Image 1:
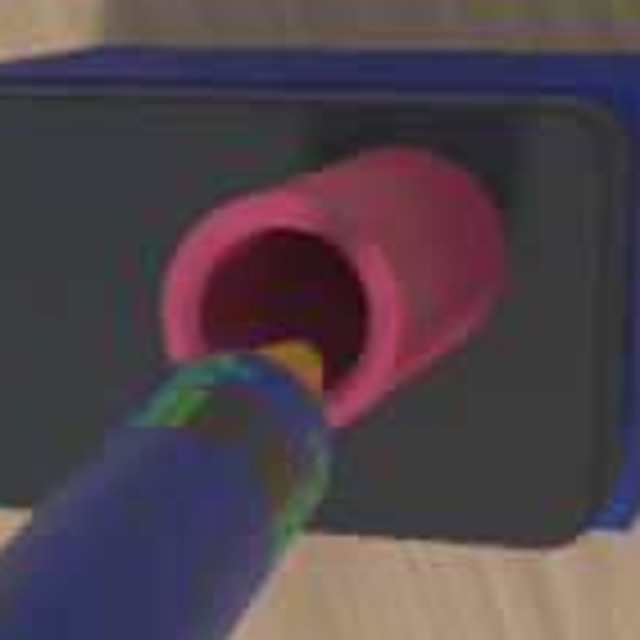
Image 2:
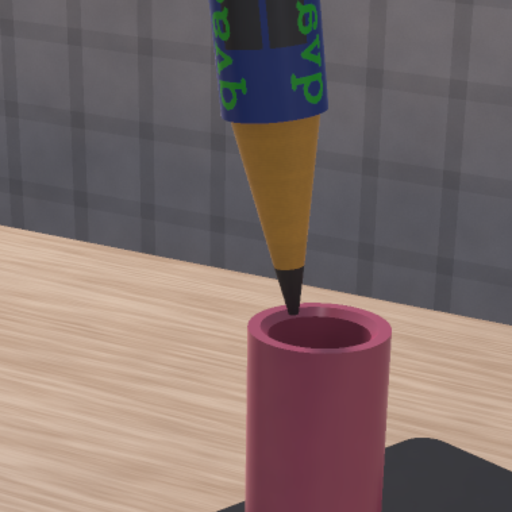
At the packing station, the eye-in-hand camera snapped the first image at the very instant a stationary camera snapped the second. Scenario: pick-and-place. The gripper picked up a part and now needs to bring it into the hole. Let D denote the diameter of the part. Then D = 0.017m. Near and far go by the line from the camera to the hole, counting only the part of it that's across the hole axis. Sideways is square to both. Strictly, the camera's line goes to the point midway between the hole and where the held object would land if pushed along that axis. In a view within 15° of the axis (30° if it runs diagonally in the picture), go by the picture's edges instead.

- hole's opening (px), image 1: (279, 317)
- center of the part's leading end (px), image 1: (312, 345)
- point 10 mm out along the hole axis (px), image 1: (250, 332)
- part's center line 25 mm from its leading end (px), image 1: (256, 417)
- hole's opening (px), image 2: (319, 327)
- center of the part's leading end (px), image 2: (293, 313)
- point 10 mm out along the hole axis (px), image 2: (321, 270)
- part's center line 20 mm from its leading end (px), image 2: (282, 195)
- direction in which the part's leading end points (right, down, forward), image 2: [0.08, 0.90, 0.43]
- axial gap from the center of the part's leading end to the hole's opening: 2.7 mm
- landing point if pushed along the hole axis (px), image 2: (293, 328)
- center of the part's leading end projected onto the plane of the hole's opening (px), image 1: (320, 340)
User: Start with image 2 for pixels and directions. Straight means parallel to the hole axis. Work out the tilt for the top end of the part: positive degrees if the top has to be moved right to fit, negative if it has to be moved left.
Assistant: +7°
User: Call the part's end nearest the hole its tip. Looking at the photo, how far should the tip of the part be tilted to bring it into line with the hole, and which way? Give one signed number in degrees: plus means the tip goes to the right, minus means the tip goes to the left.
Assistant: -7°
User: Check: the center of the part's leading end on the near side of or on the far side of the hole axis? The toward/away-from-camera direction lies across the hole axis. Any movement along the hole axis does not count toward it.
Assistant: near side
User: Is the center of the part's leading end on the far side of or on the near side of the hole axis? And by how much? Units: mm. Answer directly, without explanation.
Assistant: 1.3 mm to the near side
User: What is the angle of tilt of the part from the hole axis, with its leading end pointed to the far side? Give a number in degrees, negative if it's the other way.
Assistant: -1
